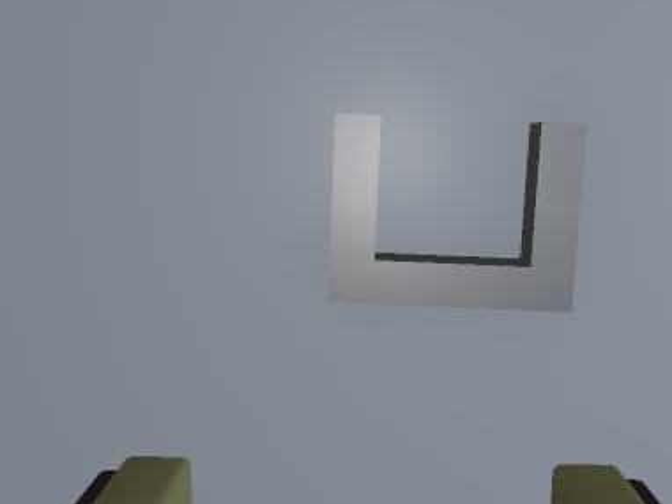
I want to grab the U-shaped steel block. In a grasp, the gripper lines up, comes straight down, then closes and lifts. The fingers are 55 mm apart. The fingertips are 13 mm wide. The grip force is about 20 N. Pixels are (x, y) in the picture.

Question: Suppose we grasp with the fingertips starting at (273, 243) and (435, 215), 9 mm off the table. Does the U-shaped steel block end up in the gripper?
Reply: Yes
